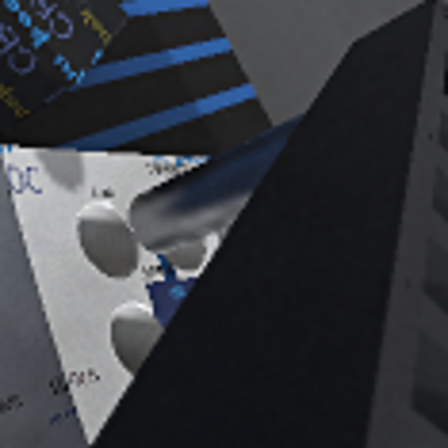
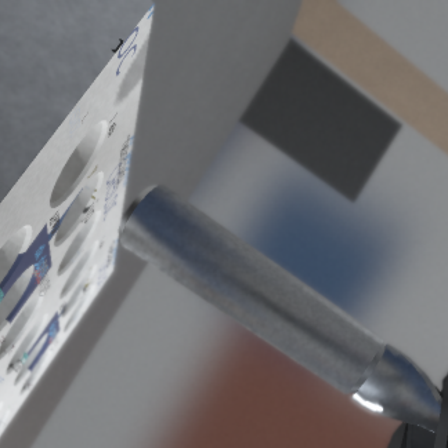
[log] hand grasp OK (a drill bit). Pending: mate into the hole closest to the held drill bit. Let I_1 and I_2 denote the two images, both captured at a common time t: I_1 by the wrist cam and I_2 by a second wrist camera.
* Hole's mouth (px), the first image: (109, 239)
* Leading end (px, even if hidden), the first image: (150, 224)
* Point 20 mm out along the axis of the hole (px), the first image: (192, 194)
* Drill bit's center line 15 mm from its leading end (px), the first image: (210, 197)
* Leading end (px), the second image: (136, 210)
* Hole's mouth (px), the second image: (79, 164)
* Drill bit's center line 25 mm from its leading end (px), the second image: (285, 312)
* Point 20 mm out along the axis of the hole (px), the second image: (210, 248)
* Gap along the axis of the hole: 9.0 mm
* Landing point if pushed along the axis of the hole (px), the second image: (75, 172)
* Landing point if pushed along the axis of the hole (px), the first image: (114, 244)

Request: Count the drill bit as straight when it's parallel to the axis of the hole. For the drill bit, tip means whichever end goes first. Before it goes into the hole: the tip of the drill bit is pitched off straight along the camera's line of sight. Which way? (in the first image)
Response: Away from the lens

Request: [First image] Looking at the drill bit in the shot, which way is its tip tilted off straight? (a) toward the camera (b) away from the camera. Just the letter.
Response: b

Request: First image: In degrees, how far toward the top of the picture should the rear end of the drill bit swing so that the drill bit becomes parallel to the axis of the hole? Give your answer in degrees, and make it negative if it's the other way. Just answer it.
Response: 3

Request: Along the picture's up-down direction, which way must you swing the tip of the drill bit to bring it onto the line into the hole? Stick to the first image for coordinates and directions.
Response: Downward

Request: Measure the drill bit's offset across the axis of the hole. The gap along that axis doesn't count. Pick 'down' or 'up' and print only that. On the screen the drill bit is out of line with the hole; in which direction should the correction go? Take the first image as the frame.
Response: up
